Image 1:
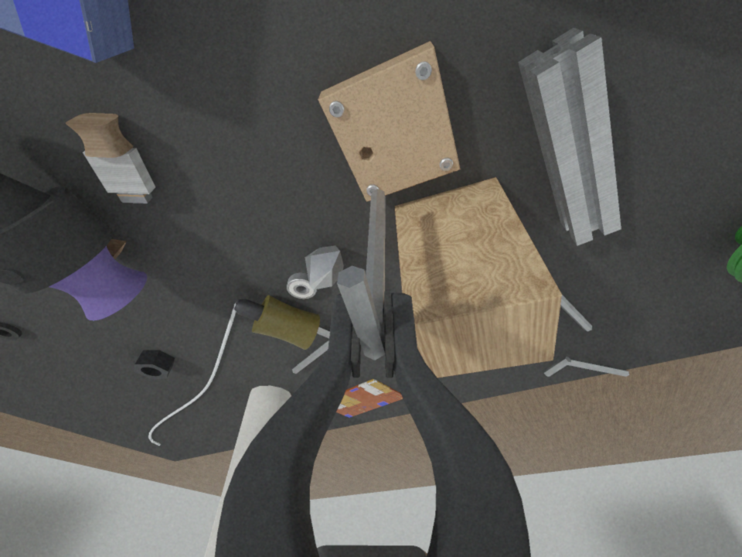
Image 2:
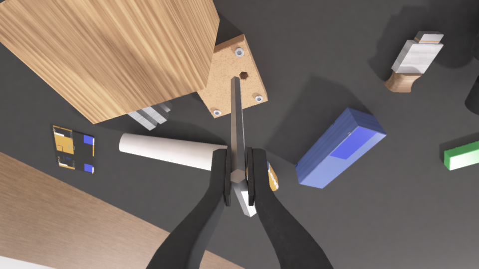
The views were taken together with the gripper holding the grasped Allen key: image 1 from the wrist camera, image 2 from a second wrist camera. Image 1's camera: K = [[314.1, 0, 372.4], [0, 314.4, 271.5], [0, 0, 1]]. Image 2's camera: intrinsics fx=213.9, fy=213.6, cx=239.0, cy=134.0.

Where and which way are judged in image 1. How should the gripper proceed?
Twist the grasped Allen key 11 degrees anticlockwise, as seen from its back end. Shift the grasped Allen key 5.1 mm to the left and 8.2 mm toward the viewer. Then push it straight in.

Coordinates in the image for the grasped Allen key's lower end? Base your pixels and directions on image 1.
(378, 194)

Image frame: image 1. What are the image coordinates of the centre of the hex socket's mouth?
(366, 154)

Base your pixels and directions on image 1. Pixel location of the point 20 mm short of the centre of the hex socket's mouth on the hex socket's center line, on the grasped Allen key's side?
(365, 176)

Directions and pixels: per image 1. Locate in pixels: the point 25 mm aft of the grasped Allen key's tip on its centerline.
(377, 232)

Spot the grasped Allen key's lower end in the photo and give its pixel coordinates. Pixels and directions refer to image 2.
(235, 80)

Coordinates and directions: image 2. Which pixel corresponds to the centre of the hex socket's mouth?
(243, 75)

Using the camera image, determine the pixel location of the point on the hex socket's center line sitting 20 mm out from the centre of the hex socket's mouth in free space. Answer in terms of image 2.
(244, 92)

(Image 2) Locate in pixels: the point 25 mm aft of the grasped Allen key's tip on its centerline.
(236, 105)

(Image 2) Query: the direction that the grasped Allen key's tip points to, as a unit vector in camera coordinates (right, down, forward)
[-0.03, -0.70, 0.71]

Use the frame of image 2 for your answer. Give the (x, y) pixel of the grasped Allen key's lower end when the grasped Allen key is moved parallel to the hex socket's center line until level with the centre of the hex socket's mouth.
(236, 64)

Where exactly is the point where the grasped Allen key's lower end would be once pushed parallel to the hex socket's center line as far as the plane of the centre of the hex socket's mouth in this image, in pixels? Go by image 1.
(377, 171)

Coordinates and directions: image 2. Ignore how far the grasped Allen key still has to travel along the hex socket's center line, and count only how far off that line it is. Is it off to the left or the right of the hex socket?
left

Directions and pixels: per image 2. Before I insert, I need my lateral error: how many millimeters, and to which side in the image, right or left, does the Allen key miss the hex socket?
5.2 mm, left

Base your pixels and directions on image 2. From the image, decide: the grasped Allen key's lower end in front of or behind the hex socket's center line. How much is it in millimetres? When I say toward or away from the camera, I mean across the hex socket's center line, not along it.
8.2 mm in front

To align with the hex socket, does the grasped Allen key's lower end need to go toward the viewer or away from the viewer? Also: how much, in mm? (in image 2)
8.2 mm away
